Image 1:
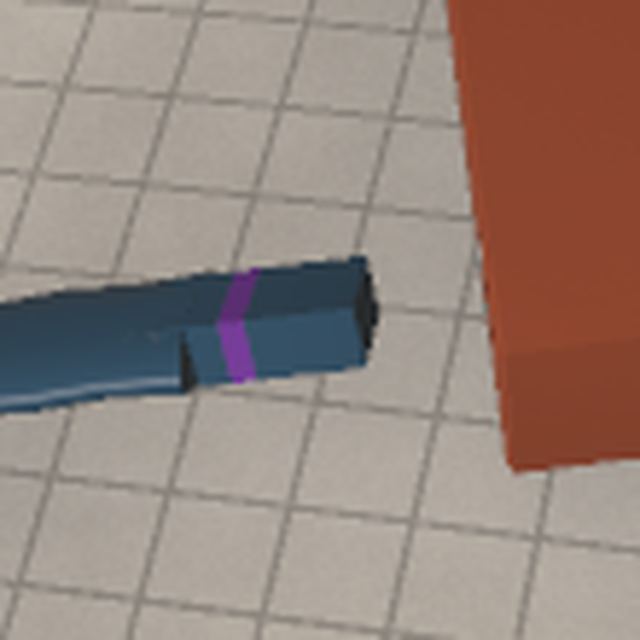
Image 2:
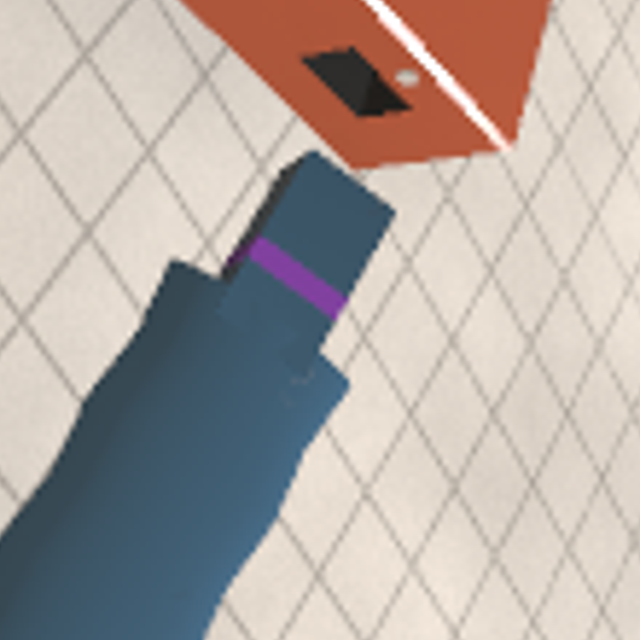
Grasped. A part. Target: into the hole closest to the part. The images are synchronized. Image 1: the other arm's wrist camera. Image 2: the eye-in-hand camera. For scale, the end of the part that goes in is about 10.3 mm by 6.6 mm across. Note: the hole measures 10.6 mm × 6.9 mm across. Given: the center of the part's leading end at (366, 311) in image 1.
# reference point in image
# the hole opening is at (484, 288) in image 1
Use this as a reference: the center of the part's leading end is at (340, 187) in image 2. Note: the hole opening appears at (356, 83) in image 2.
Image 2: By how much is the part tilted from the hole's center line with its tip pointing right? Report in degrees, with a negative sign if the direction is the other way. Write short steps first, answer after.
Tip at (340, 187)
30 mm back along its center line: (189, 447)
If it were straight, that would be at (247, 470)
The difference has a component of 62.5 px left
At about 11.23 px/mm, that's 62.5 / 11.23 = 5.6 mm
Its tail end leans asin(5.6 / 30) = 11° that way, so its tip points right
=> 11

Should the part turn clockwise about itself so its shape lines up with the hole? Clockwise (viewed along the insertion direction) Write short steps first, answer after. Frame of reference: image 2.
Across its tip, its midline runs from (299, 157) to (380, 217)
Matched to the hole, that would run from (313, 154) to (365, 220)
So it's rolled about 26° counterclockwise
=> yes

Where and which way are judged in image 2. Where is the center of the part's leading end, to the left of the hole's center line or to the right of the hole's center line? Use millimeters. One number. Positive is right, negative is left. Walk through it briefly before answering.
Tip at (340, 187), hole at (356, 83)
Gap along the axis ≈ 11.3 mm
Pushed straight in, it lands at (370, 91)
Its miss has a component of 16.0 px right
Scale that way ≈ 10.22 px/mm
Offset = 16.0 / 10.22 = 1.6 mm
=> 1.6

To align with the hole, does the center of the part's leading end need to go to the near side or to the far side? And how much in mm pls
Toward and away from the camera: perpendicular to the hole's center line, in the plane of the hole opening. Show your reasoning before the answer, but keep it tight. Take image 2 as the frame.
Image 2: tip at (340, 187), hole at (356, 83)
Image 1: tip at (366, 311), hole at (484, 288)
Let g be the gap along the axis, d the offset away from image 2's camera, and s the offset to the right in image 2
s ≈ 1.6 mm
In image 2 it looks 9.9 mm out along the axis: 0.85 g + 0.53 d = 9.9
In image 1 it looks 0.7 mm across the axis (down is positive): 0.99 d + 0.14 s = 0.7
Solving: g = 11.3 mm, d = 0.5 mm
=> 0.5 mm to the near side

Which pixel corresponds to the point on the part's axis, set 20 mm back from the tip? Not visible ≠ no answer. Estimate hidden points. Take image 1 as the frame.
(165, 335)

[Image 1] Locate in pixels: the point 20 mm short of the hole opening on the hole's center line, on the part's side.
(275, 315)

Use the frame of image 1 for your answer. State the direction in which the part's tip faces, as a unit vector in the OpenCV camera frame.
[0.99, -0.08, -0.11]

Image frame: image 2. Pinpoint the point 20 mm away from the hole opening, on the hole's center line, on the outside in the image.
(299, 258)

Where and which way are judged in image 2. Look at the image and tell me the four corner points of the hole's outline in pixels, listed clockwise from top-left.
(298, 56), (354, 46), (413, 110), (358, 118)

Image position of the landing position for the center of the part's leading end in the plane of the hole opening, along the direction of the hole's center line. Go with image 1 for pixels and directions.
(485, 296)

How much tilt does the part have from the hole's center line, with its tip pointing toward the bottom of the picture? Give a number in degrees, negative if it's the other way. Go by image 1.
1

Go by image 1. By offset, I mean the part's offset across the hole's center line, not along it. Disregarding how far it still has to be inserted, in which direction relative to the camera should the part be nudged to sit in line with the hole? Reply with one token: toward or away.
away

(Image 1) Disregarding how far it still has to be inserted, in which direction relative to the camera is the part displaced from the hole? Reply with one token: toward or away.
toward
